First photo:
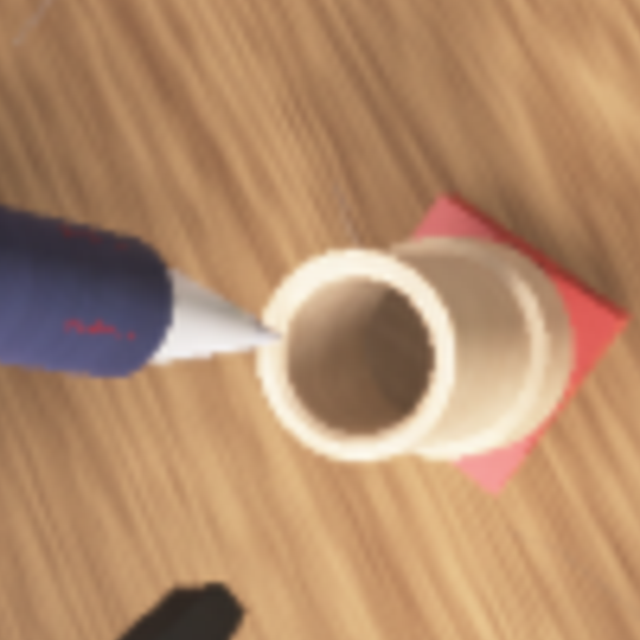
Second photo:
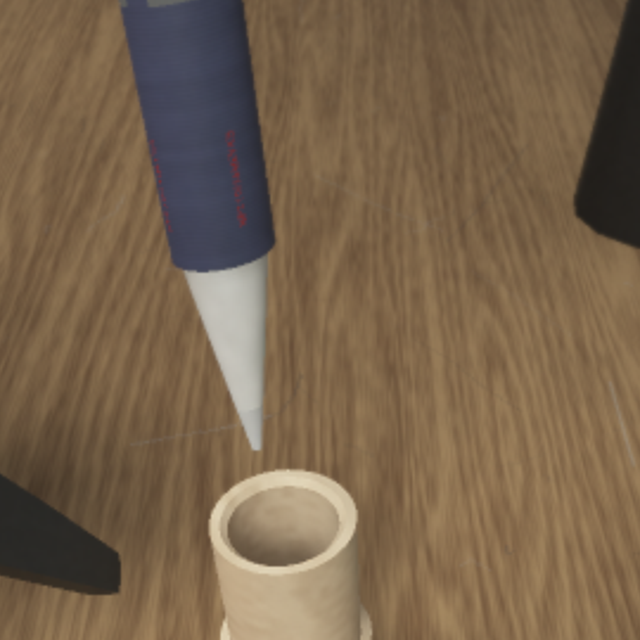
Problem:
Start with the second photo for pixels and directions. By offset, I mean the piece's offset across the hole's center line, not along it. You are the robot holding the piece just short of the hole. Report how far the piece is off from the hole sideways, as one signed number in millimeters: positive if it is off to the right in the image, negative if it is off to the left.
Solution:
-2.7 mm
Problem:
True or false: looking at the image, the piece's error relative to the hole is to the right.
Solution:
False
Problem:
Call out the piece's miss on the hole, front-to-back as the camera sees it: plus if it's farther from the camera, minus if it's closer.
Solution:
+4.9 mm
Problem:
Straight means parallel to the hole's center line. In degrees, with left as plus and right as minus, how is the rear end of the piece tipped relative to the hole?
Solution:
+2°
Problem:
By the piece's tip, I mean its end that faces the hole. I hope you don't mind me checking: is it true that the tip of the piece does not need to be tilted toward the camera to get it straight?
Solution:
Yes
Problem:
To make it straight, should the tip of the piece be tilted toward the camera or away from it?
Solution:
The tip should be tilted 10° away from the camera.
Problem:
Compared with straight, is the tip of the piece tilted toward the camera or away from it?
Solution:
The tip is tilted 10° toward the camera.
